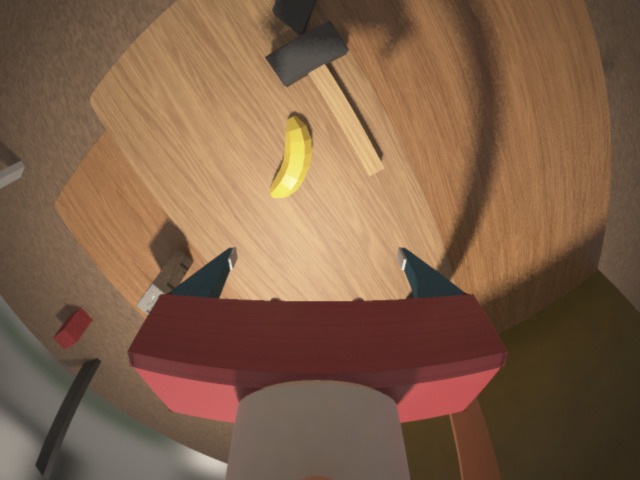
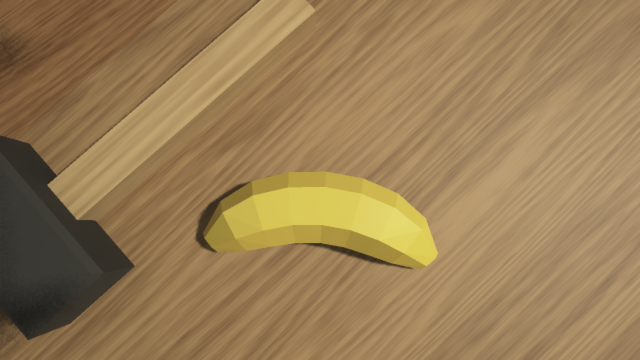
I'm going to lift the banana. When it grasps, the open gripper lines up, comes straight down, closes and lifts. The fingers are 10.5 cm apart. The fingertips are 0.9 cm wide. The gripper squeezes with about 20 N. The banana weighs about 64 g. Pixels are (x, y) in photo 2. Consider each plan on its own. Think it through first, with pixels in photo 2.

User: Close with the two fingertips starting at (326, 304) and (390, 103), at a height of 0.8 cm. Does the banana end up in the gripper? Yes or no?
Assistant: Way in: clear.
The fingers overlap it by 2.2 cm from their tips.
Width at the pads: 3.4 cm
Once gripped, the pads press on it about 5° from head-on.
Weight: about 64 g
Center of mass: (322, 217), 1.6 cm horizontally from the middle of where it's gripped
The pads can hold that.
Answer: Yes

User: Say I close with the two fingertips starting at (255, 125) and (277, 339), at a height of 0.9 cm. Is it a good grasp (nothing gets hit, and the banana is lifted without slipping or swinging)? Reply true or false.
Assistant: Way in: clear.
The fingers overlap it by 2.0 cm from their tips.
Width at the pads: 3.4 cm
Once gripped, the pads press on it about 10° from head-on.
Weight: about 64 g
Center of mass: (322, 217), 2.9 cm horizontally from the middle of where it's gripped
The pads can hold that.
Answer: true
